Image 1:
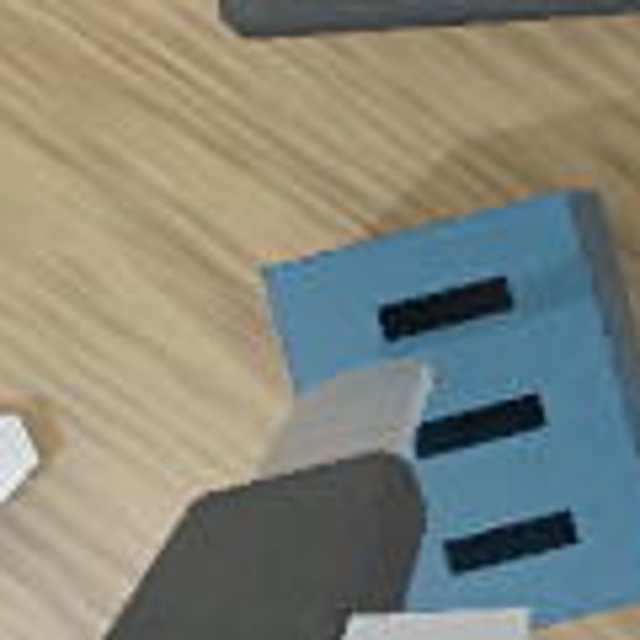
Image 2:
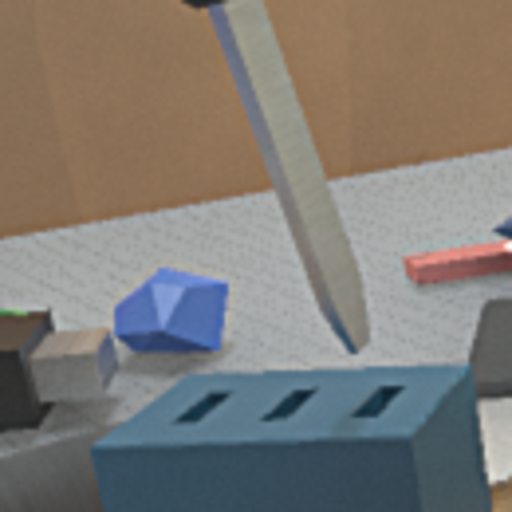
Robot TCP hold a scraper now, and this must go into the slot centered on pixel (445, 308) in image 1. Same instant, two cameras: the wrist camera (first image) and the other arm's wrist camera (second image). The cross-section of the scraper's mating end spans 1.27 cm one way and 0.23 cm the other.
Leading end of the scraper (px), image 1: (375, 368)
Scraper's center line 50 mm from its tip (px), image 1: (308, 516)
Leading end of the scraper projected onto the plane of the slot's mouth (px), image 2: (367, 385)
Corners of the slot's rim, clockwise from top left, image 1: (375, 307), (506, 273), (516, 309), (385, 343)
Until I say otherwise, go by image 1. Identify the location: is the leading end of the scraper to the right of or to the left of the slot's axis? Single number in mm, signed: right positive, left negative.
-6
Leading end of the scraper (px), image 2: (360, 347)
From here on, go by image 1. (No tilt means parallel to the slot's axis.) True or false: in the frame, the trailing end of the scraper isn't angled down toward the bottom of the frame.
False
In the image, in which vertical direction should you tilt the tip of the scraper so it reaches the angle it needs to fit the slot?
Down
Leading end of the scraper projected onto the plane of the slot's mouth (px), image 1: (386, 364)
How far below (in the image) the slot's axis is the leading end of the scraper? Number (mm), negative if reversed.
+6
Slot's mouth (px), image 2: (379, 401)
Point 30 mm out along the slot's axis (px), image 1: (394, 324)
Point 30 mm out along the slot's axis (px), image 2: (344, 188)
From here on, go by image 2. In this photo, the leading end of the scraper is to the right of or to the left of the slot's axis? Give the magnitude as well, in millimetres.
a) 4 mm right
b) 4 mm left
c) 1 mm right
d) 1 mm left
d
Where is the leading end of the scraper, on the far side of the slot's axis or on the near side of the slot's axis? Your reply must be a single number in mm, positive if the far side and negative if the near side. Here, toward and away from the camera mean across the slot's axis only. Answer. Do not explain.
+9
